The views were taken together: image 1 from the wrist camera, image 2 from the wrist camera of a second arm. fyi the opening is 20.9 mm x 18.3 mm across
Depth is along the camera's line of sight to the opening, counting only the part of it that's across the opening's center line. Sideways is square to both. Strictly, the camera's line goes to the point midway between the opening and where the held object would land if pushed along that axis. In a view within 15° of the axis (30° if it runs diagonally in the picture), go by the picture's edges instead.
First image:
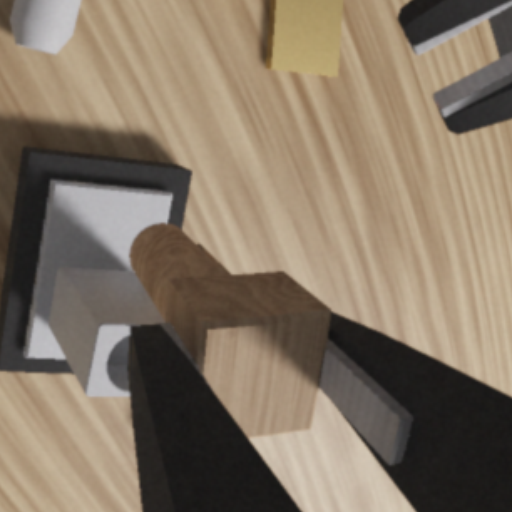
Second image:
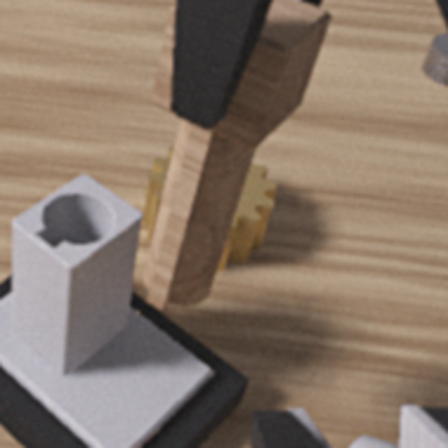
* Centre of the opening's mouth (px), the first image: (139, 362)
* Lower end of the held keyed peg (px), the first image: (160, 253)
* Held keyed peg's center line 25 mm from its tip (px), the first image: (187, 287)
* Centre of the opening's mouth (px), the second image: (78, 217)
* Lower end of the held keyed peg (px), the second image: (177, 281)
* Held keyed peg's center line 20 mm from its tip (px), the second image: (195, 215)
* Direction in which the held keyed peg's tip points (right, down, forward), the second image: [-0.12, 0.79, 0.60]
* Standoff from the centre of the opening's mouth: 0.0012 m
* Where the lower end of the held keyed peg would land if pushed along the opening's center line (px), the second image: (176, 284)
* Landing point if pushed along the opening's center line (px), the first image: (158, 252)

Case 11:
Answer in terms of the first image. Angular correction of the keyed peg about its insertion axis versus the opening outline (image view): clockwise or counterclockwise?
clockwise

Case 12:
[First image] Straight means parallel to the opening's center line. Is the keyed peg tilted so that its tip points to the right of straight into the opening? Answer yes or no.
yes

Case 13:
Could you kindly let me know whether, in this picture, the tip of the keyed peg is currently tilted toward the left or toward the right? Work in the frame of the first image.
The tip is tilted toward the right.

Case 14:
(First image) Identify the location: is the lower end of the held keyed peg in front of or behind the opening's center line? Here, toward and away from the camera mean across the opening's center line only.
In front

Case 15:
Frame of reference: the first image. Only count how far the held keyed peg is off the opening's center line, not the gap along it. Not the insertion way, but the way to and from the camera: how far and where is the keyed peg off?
20.6 mm too close to the camera

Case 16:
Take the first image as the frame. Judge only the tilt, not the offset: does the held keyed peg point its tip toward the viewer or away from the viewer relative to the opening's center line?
Away

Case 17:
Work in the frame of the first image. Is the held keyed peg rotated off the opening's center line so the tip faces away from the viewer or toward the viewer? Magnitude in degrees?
5° away
